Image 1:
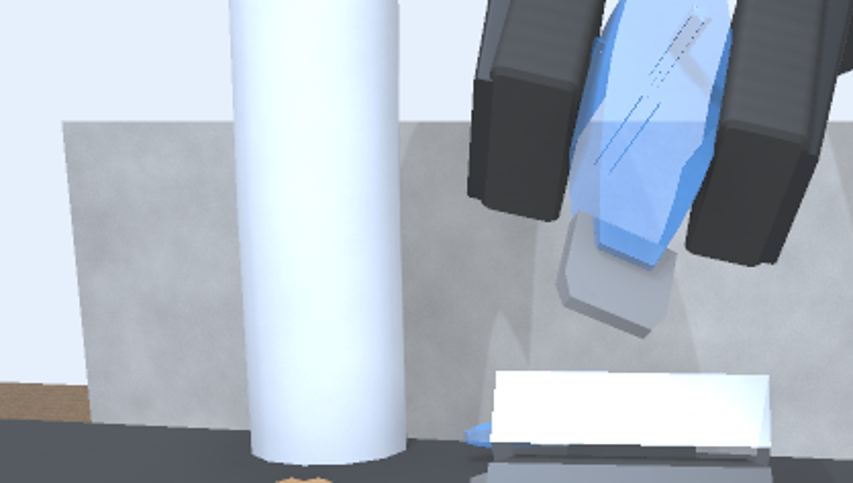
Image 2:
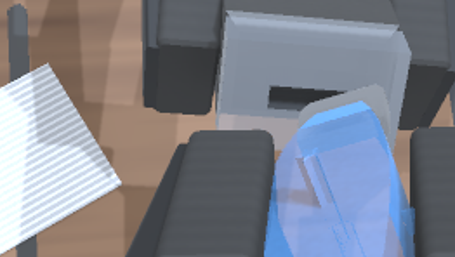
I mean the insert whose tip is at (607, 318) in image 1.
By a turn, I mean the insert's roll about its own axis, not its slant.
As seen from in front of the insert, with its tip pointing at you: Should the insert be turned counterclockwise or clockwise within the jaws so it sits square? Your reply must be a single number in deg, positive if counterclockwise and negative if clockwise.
17

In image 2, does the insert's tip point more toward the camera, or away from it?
Away

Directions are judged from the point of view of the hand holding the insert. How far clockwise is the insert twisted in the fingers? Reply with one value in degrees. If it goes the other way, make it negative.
-17

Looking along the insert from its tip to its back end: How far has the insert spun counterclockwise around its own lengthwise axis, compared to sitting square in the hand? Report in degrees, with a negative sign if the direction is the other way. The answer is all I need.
-17

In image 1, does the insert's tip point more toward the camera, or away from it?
Toward

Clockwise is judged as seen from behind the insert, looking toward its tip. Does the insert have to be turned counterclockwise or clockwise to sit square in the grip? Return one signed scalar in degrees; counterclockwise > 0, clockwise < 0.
-17
